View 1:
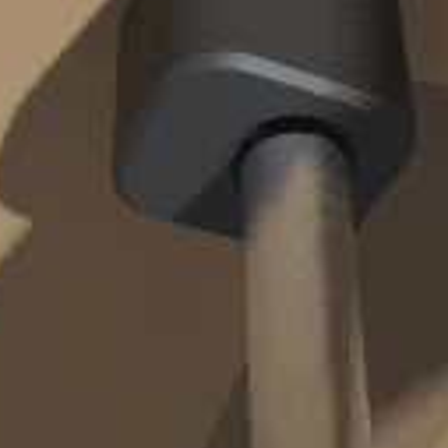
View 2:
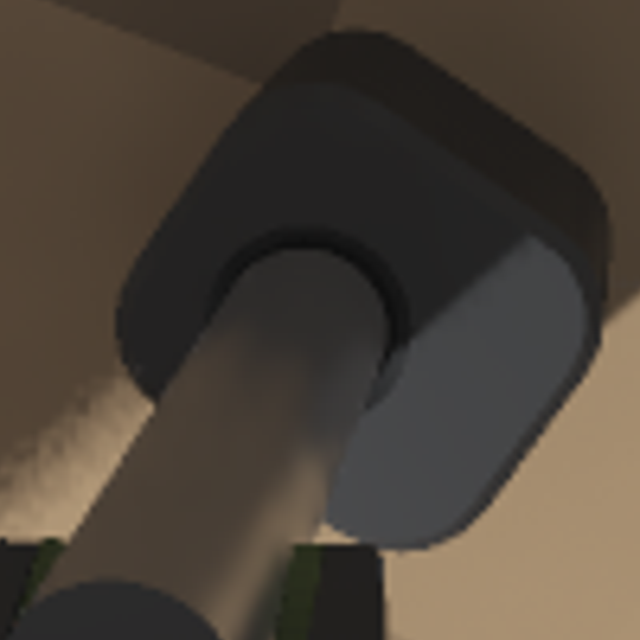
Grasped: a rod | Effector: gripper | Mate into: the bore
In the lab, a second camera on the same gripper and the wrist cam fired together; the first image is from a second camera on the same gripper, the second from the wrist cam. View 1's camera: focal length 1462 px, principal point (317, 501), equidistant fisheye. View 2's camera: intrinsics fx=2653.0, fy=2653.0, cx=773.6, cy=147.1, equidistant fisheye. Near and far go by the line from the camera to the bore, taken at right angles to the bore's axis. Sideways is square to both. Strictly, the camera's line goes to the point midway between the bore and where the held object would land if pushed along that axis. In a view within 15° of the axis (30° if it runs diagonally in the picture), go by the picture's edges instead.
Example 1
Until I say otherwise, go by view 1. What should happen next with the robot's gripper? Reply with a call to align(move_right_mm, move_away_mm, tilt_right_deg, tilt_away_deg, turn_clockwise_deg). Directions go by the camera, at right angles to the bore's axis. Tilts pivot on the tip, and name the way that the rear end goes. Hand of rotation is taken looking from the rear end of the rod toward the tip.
align(-0.1, -0.1, 0, 0, 0)
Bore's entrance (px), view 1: (292, 161)
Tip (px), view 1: (294, 169)
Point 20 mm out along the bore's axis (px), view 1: (299, 276)
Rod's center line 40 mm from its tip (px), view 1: (309, 417)
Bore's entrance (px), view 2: (307, 327)
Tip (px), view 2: (304, 330)
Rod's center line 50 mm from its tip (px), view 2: (207, 522)
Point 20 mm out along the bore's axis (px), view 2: (274, 393)
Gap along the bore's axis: 1.4 mm
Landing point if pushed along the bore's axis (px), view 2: (306, 326)
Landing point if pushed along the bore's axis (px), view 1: (293, 162)

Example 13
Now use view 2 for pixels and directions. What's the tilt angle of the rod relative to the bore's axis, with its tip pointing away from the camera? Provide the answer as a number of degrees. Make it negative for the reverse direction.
0
